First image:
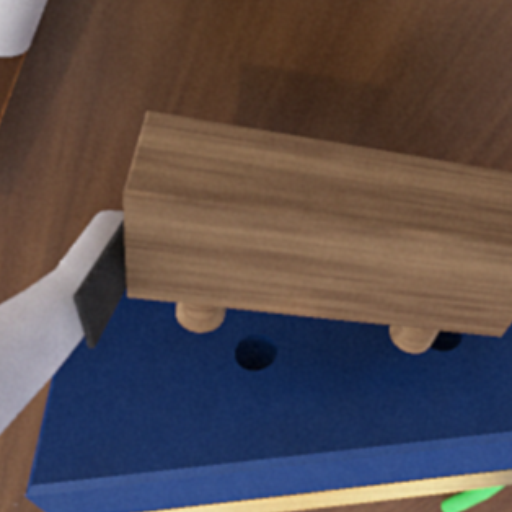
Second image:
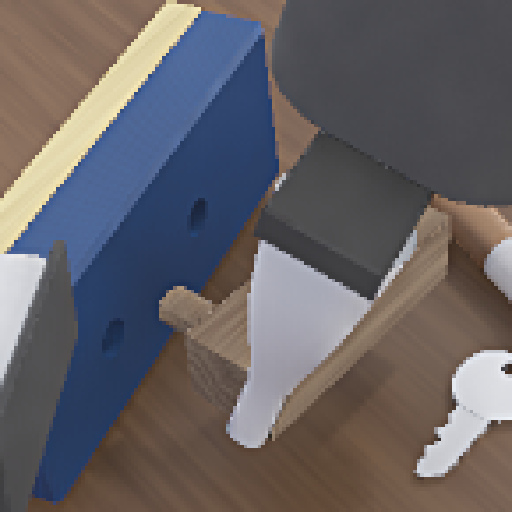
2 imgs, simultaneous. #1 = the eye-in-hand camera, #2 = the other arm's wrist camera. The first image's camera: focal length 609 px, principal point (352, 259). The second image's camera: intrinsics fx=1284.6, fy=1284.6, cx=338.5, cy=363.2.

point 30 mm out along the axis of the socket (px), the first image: (347, 244)
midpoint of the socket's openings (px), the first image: (349, 342)
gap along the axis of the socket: 14 mm
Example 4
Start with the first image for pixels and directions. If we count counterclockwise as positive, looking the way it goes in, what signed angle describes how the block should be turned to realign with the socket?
4°
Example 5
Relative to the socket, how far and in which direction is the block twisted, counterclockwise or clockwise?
It's twisted 4° clockwise.
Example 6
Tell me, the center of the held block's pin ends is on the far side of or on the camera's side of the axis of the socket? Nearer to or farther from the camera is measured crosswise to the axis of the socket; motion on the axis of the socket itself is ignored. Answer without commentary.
camera's side
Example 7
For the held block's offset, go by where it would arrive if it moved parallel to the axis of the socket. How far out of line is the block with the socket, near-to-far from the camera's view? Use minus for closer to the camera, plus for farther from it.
-5 mm
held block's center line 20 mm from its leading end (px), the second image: (308, 293)
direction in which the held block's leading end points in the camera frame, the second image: [-0.79, -0.45, 0.42]
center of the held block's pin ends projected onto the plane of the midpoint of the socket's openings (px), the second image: (170, 236)
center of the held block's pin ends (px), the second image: (232, 252)
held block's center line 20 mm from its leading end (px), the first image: (334, 251)
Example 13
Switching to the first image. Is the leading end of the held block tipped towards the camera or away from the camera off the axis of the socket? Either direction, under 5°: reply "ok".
ok
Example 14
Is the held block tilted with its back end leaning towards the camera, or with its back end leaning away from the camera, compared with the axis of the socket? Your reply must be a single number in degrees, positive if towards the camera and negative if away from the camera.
-1
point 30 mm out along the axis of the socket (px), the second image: (287, 312)
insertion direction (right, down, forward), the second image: [-0.92, -0.27, 0.29]
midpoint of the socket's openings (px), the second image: (157, 275)
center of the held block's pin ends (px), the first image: (308, 325)
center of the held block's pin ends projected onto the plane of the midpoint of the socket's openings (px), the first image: (313, 366)
